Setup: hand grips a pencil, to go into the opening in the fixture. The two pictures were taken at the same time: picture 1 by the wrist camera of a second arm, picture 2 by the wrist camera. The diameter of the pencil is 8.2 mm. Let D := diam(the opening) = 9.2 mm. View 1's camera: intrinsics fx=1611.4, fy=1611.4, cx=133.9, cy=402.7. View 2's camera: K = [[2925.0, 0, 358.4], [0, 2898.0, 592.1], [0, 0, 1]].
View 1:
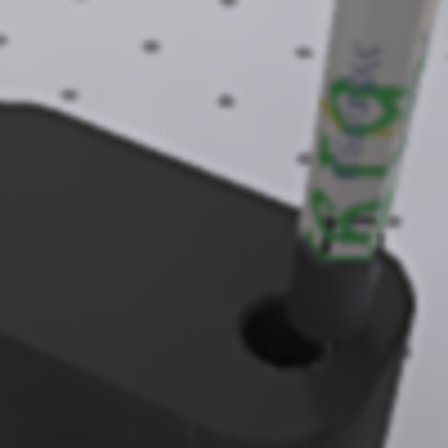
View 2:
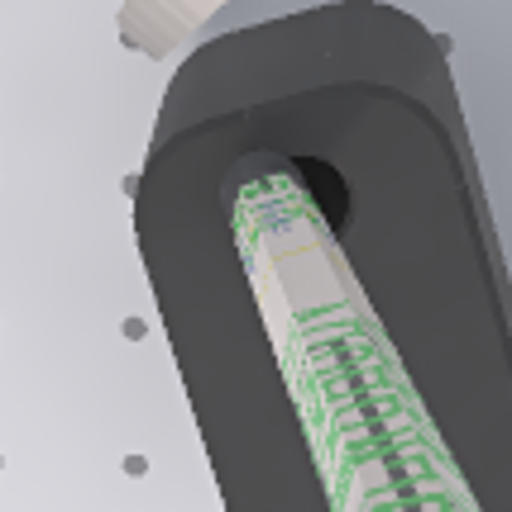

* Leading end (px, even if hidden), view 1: (325, 314)
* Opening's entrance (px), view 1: (288, 331)
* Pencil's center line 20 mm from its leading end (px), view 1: (348, 196)
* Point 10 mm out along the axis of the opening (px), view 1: (297, 264)
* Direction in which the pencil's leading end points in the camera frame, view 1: [0.00, 0.49, 0.87]
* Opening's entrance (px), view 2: (303, 202)
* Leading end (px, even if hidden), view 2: (261, 190)
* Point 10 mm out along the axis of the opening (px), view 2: (301, 229)
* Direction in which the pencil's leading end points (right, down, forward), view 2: [-0.10, -0.29, 0.95]
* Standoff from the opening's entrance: 1 mm
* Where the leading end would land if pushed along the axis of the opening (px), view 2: (262, 188)
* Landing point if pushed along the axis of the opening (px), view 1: (325, 317)

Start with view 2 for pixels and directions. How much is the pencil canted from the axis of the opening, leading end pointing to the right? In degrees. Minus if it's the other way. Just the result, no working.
-6

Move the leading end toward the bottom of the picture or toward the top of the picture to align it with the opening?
Down

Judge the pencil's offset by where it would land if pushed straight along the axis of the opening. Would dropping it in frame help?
Yes

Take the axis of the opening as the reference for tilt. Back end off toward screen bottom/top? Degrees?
Toward screen top, 6°

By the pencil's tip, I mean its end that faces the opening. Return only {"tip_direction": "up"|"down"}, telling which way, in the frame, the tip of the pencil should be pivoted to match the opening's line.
{"tip_direction": "up"}

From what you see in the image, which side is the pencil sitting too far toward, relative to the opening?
The left

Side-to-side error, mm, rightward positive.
-4 mm

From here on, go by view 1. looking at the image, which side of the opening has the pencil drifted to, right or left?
right

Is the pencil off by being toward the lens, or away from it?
Away from the lens, 2 mm.
